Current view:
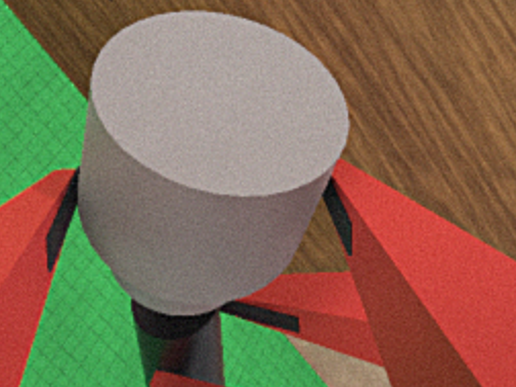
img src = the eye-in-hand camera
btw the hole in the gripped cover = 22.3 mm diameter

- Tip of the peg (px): (175, 297)
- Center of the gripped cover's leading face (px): (179, 245)
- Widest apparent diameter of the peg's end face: 90 px
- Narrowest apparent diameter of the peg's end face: 78 px
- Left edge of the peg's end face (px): (130, 305)
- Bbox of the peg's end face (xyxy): [131, 259, 219, 339]
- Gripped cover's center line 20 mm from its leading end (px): (195, 187)
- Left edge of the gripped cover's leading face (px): (105, 248)
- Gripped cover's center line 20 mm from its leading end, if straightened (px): (172, 182)
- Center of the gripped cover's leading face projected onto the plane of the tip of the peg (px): (184, 289)

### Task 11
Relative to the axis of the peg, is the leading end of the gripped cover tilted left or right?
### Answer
Left

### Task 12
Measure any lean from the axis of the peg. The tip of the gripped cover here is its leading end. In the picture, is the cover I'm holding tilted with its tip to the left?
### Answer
Yes

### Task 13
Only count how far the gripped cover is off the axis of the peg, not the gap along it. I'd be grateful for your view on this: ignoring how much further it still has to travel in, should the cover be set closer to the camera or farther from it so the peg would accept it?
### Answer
closer

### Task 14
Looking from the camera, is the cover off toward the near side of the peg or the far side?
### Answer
Far side

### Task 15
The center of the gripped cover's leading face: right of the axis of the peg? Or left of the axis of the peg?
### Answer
Right

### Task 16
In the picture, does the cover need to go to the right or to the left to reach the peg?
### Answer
It needs to go to the left.

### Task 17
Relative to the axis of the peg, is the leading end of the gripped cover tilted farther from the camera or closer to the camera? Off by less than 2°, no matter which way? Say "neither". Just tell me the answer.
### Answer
Farther

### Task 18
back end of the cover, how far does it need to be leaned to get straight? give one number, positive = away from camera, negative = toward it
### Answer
+5°
